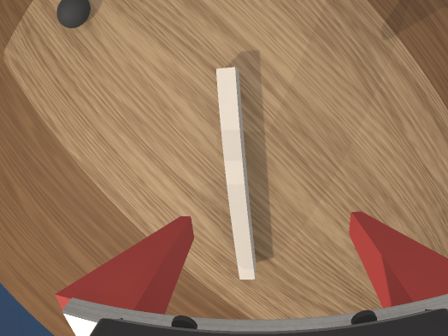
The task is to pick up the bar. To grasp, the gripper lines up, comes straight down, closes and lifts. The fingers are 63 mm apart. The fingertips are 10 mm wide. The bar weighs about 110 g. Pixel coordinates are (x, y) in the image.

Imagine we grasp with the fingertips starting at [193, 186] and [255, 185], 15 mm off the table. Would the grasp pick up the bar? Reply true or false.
true
